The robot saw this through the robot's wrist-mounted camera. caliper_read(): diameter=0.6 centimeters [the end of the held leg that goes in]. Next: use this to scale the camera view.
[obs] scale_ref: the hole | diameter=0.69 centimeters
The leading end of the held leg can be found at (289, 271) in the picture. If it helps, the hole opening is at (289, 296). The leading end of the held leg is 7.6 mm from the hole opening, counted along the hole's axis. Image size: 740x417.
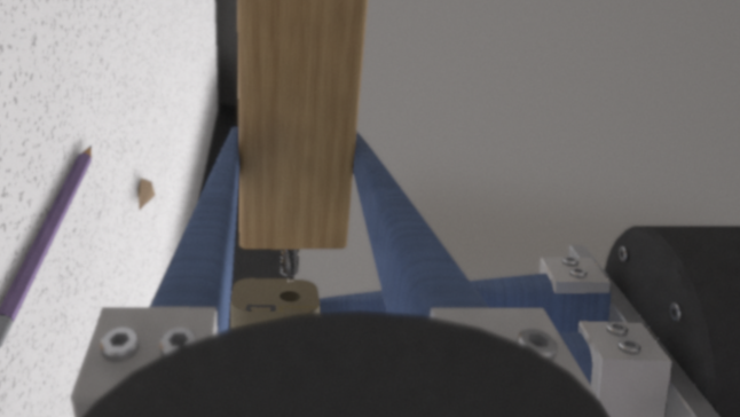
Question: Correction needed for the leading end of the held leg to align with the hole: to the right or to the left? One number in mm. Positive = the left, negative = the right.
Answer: -0.4
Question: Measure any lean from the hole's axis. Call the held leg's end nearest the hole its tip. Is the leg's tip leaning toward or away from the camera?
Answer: It's leaning away from the camera.
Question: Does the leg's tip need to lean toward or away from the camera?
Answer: It needs to lean toward the camera.
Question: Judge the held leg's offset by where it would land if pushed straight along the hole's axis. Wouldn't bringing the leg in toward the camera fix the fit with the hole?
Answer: Yes
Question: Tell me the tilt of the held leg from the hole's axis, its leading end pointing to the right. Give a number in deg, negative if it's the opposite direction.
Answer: -0.3
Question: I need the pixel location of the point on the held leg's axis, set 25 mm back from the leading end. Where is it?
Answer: (291, 207)
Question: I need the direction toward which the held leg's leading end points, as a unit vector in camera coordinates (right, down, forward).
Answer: [-0.02, 0.90, 0.44]
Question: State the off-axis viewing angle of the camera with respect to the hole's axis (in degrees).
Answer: 59.6
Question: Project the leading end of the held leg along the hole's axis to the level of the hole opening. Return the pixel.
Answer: (289, 291)
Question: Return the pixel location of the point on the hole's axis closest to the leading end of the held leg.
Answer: (290, 275)
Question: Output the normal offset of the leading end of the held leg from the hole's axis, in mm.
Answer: 3.0
